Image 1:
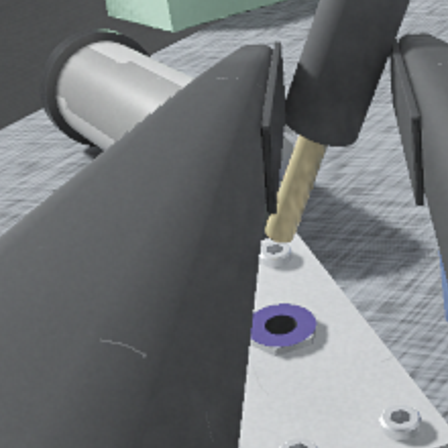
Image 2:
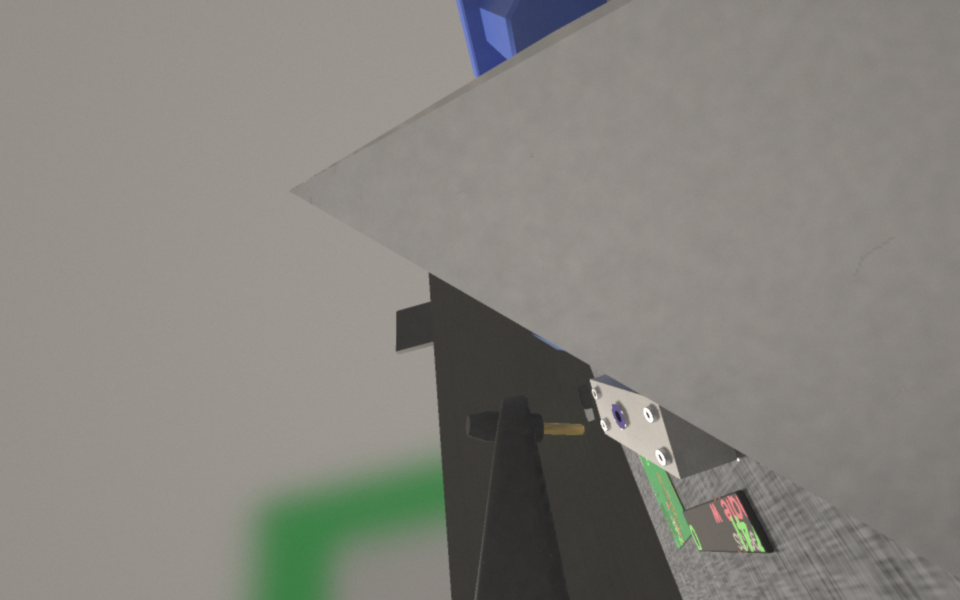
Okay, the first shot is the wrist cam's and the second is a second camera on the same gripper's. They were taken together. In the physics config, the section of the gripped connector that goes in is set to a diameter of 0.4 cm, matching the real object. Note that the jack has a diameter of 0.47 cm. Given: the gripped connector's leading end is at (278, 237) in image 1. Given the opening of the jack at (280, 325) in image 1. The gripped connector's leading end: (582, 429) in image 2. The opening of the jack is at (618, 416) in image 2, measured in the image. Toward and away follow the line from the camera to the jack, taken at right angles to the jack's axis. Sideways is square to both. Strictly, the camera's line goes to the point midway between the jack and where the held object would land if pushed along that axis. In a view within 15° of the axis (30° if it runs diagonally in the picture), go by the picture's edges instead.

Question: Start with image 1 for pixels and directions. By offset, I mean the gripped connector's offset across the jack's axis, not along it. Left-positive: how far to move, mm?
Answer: 1 mm
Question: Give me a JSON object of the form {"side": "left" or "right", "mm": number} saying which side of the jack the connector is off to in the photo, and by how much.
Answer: {"side": "right", "mm": 1}
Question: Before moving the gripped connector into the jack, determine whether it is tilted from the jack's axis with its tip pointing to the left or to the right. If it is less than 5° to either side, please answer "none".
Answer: left
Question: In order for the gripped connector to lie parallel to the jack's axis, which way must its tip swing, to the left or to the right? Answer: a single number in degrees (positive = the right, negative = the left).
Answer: 21.7
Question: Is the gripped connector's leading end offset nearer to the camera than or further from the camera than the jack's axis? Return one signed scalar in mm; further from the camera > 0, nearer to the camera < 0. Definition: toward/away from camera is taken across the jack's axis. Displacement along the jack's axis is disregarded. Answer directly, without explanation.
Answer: -2
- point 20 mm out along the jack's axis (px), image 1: (269, 204)
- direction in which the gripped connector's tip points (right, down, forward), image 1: [-0.29, 0.85, 0.43]
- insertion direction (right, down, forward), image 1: [0.08, 0.89, 0.46]
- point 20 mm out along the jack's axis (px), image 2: (570, 431)
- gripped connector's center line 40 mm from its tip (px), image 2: (480, 425)
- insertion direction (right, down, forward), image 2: [0.96, -0.25, 0.12]
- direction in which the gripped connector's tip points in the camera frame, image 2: [0.97, 0.11, 0.22]
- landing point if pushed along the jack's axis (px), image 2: (621, 417)
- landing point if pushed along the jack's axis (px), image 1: (287, 333)
